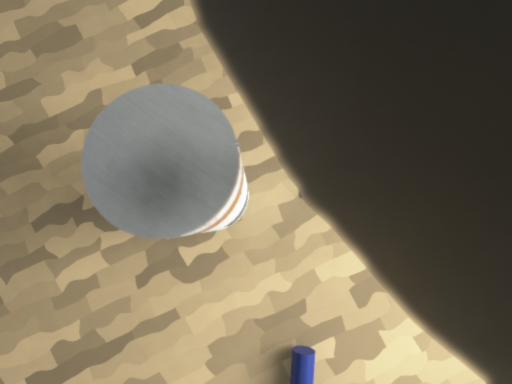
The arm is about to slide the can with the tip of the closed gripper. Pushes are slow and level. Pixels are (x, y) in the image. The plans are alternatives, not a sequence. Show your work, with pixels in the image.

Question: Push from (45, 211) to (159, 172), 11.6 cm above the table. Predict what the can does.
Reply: Center of mass: (197, 184)
The push is 11.6 cm up, and the edge of the base is 2.6 cm past the center of mass.
Tipping takes table friction over about 0.2, and most tables have more.
Answer: It starts to tip over.

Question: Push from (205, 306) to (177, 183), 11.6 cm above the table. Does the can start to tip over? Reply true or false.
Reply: Center of mass: (197, 184)
The push is 11.6 cm up, and the edge of the base is 2.6 cm past the center of mass.
Tipping takes table friction over about 0.2, and most tables have more.
Answer: true
